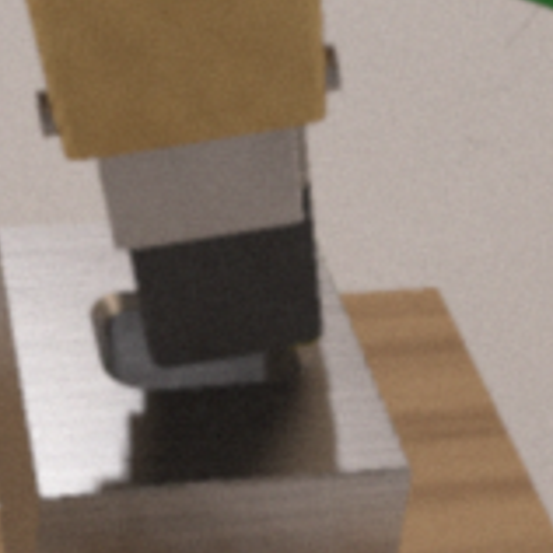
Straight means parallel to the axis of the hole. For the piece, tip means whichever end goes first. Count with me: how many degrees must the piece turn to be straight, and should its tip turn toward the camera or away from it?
13 degrees, toward the camera.
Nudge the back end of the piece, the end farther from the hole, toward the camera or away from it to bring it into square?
Away from it
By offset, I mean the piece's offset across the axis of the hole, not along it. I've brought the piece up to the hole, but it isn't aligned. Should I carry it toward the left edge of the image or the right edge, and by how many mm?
The left edge, 3.5 mm
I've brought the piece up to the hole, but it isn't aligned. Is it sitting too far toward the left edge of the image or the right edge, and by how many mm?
The right edge, 3.5 mm
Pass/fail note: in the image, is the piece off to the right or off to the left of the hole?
Off to the right
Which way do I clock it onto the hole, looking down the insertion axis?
Counterclockwise
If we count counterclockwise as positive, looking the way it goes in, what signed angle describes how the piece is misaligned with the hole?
-4°
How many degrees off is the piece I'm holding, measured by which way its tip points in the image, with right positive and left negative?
9°
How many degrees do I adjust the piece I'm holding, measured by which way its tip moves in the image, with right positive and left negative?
-9°
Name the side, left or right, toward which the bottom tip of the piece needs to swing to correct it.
left
